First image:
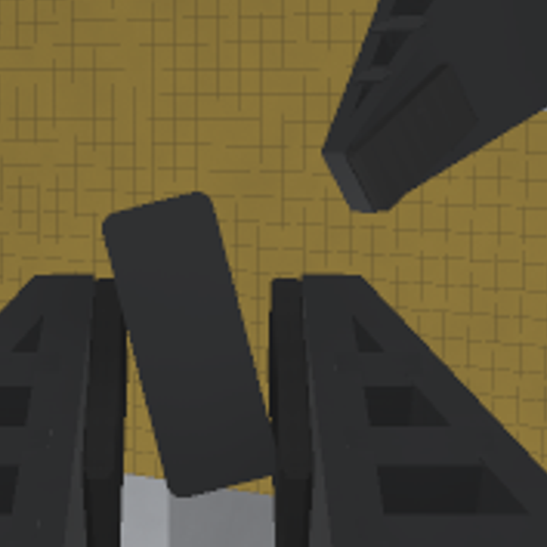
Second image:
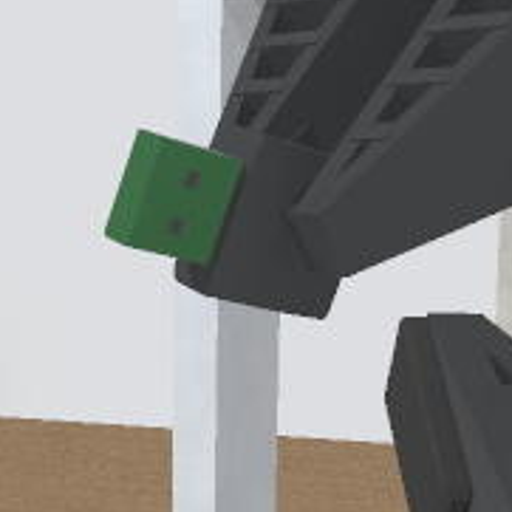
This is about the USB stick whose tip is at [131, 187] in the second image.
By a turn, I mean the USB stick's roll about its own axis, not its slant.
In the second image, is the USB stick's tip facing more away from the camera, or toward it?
toward

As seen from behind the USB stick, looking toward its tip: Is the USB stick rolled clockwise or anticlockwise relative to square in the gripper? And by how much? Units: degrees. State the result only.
14° anticlockwise

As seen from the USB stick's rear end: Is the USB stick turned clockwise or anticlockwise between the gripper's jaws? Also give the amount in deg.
14° anticlockwise

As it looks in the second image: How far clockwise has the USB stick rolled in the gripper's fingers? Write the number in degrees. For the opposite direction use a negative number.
14
